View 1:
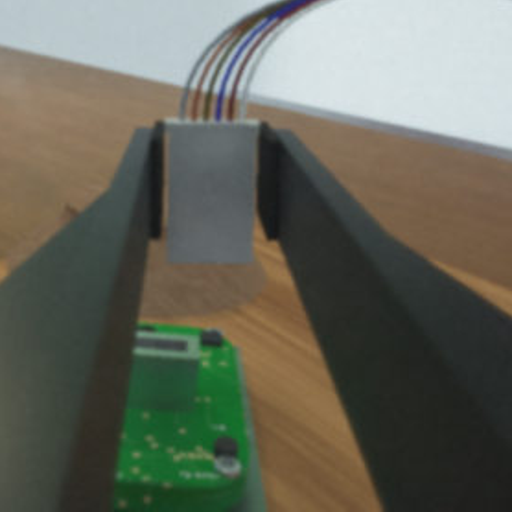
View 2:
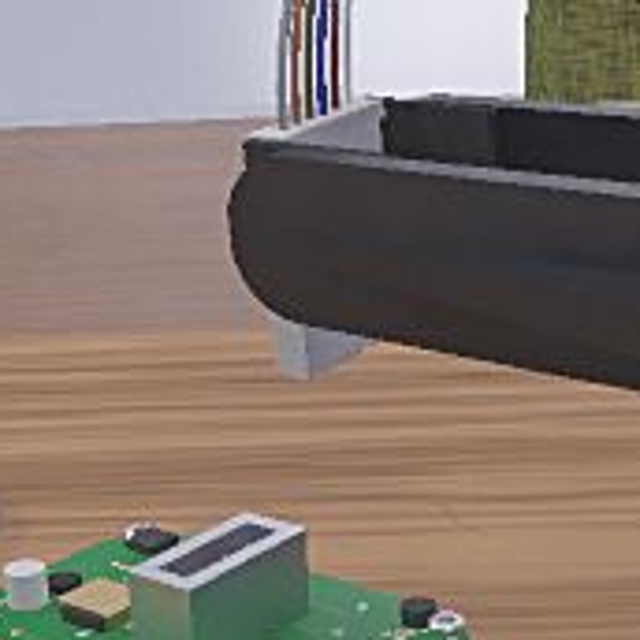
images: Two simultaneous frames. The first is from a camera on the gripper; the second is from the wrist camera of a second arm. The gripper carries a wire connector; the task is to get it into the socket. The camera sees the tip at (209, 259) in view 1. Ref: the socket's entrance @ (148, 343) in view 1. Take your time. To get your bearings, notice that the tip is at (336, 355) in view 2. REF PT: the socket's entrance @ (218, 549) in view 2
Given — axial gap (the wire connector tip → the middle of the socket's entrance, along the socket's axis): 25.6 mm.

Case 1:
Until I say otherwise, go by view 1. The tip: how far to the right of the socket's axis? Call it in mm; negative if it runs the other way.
11.8
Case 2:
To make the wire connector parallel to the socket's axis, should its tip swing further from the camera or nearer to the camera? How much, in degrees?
0 degrees
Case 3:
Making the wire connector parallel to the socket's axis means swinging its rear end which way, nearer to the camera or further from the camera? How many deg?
0 degrees
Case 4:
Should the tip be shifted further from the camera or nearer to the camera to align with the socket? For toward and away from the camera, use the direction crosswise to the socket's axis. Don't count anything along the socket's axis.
Further
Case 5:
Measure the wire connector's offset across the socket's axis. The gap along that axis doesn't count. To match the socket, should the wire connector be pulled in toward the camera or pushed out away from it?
Pushed out
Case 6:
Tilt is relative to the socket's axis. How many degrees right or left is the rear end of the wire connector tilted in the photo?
4° left.
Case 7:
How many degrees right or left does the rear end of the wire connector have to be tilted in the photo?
4° right.
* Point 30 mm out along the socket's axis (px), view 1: (159, 217)
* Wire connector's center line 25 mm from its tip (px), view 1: (211, 143)
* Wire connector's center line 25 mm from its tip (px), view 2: (320, 157)
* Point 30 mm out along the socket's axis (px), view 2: (202, 329)
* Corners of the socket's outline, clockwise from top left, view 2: (155, 568), (247, 522), (278, 530), (187, 578)
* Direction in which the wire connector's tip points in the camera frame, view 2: [0.08, 0.86, 0.51]
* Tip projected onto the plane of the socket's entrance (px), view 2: (343, 540)
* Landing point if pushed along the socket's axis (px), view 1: (198, 374)
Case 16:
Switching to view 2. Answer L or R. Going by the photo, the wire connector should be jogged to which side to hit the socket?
L
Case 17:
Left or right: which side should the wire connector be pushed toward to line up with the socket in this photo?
left
